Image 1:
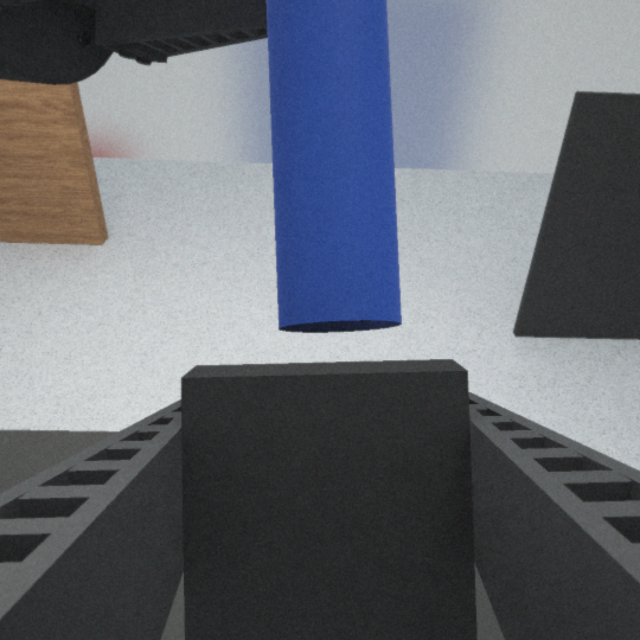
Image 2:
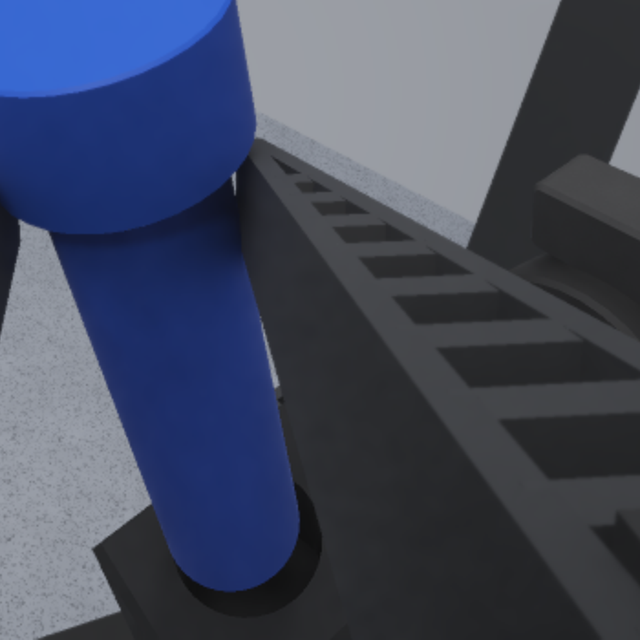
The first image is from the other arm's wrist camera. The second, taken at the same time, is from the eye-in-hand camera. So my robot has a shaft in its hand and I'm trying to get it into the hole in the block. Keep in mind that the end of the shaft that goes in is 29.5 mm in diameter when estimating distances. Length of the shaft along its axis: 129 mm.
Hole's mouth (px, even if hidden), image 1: (340, 364)
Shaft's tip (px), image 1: (340, 327)
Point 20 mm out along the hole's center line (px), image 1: (338, 279)
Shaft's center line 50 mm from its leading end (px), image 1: (331, 123)
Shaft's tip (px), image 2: (231, 519)
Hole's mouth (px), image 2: (245, 535)
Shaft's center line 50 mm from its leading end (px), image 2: (190, 377)
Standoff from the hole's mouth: 8.9 mm
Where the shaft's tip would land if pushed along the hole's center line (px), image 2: (237, 540)
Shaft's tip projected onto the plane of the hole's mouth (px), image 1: (341, 364)

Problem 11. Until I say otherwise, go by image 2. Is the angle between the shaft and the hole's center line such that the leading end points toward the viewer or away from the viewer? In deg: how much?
Away, 1.0°

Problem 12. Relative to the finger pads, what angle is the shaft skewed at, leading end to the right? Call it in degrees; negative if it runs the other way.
11.3

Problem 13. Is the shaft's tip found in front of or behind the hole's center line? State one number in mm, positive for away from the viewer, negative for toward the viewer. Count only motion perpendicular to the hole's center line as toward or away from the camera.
-0.6

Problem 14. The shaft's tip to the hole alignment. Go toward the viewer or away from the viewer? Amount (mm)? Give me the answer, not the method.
Away, 0.6 mm
